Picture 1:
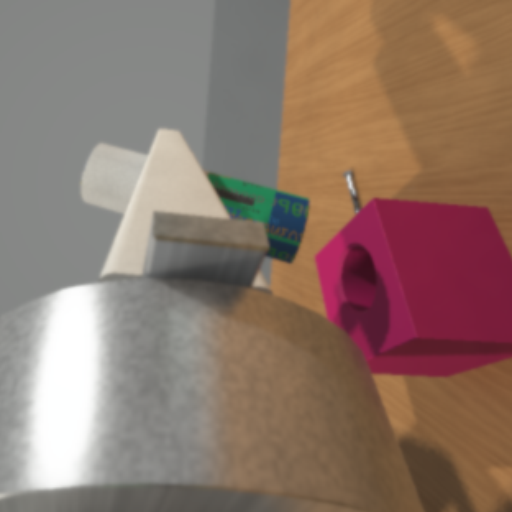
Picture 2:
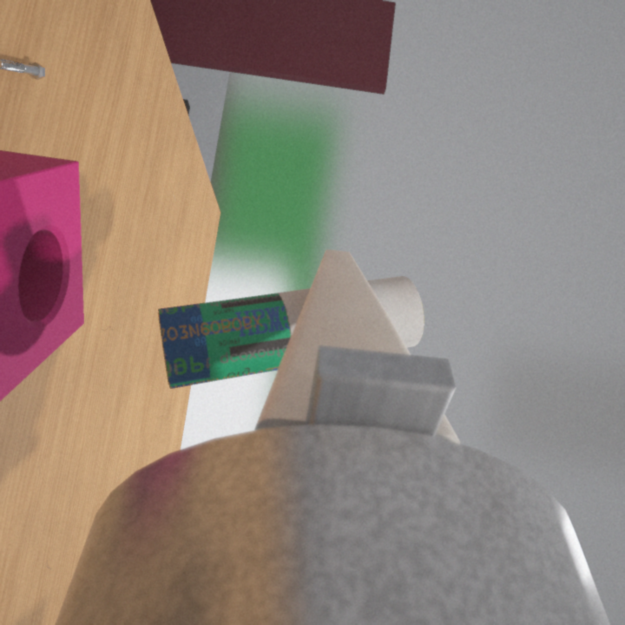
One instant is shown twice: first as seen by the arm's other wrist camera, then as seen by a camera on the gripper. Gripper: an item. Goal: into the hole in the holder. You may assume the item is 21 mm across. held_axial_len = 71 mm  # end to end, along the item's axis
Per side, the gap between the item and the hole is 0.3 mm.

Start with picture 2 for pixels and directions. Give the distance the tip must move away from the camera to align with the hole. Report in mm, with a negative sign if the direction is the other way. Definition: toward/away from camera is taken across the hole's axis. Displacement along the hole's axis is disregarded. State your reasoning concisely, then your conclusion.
Picture 2: tip at (163, 349), hole at (46, 276)
Picture 1: tip at (300, 231), hole at (355, 278)
Let g be the gap along the axis, d the offset away from picture 2's camera, and s the offset downward in picture 2
s ≈ 13.8 mm
In picture 2 it looks 28.8 mm out along the axis: 0.9 g + 0.43 d - 0.02 s = 28.8
In picture 1 it looks -13.1 mm across the axis (down is positive): -1.0 d + 0.02 s = -13.1
Solving: g = 25.9 mm, d = 13.4 mm
Answer: -13.4
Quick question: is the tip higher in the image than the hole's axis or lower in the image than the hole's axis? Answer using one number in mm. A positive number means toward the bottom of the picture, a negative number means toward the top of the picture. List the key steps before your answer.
Tip at (163, 349), hole at (46, 276)
Gap along the axis ≈ 25.9 mm
Pushed straight in, it lands at (62, 335)
Its miss has a component of 56.5 px toward the bottom of the picture
Scale that way ≈ 4.08 px/mm
Offset = 56.5 / 4.08 = 13.8 mm
Answer: 13.8
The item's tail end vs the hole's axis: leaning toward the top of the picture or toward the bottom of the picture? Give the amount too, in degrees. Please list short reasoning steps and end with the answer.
Tip at (163, 349)
50 mm back along its center line: (343, 321)
If it were straight, that would be at (354, 374)
The difference has a component of 51.2 px toward the top of the picture
At about 3.67 px/mm, that's 51.2 / 3.67 = 14.0 mm
Its tail end leans asin(14.0 / 50) = 16° that way, so its tip points toward the bottom of the picture
Answer: 16 degrees up
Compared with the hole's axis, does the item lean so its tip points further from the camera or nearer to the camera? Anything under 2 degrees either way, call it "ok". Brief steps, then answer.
If it were straight, the item would be seen about 76° from end-on
It's seen about 89° from end-on
Its tail end leans 89 - 76 = 13° further from the camera, so its tip points nearer to the camera
Answer: Nearer
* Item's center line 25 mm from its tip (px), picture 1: (221, 208)
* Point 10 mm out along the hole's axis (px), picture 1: (327, 276)
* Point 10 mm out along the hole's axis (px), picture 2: (89, 282)
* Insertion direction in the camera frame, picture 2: [-0.99, -0.13, -0.03]
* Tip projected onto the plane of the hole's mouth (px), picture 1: (379, 237)
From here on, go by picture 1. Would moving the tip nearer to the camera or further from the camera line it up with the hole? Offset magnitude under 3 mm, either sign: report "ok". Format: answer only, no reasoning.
Further
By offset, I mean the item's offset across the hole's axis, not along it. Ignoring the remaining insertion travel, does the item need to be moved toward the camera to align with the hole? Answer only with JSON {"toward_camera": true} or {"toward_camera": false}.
{"toward_camera": false}
